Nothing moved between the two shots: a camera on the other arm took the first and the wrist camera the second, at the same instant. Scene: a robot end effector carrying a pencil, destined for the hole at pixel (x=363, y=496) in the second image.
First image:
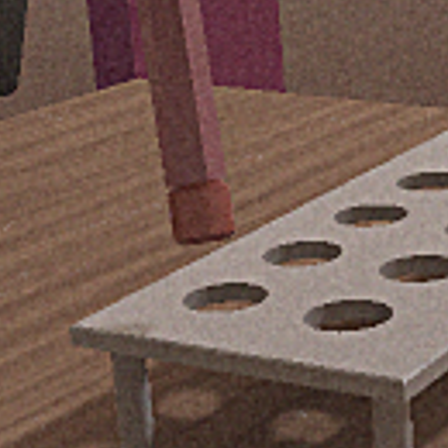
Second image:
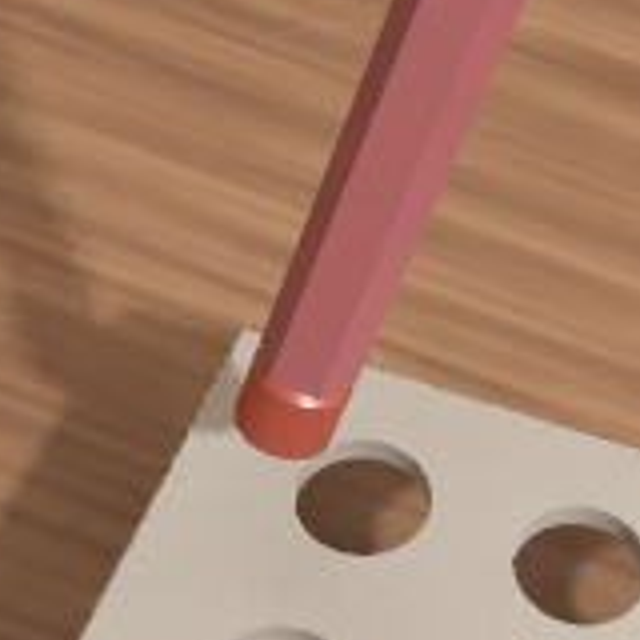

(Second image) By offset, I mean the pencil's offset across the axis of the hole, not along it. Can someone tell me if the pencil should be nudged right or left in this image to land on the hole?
It should be nudged right.

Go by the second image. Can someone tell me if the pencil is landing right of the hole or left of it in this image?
It's landing left of it.

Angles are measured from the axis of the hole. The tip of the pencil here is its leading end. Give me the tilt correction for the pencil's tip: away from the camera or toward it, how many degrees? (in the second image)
Away from the camera, 9°

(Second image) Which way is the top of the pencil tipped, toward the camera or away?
away

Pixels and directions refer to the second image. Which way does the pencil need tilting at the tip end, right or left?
Right
